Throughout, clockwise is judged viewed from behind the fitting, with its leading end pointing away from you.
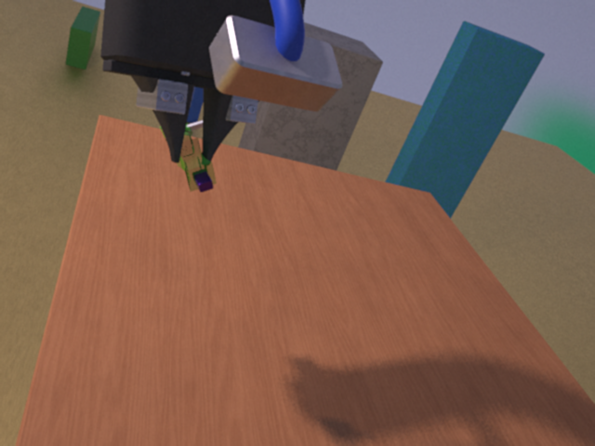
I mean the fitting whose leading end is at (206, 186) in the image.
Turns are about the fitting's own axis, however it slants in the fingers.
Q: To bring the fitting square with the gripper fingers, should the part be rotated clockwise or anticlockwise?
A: Anticlockwise

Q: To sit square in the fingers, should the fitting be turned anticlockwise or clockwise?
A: Anticlockwise
